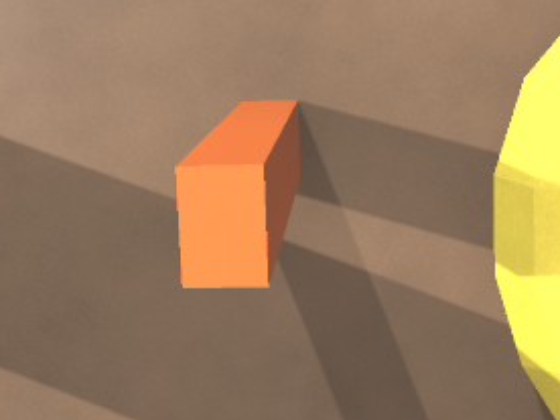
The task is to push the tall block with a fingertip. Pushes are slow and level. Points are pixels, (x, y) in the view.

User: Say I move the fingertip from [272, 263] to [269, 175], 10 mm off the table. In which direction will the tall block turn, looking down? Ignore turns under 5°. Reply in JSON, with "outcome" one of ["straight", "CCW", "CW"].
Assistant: {"outcome": "straight"}
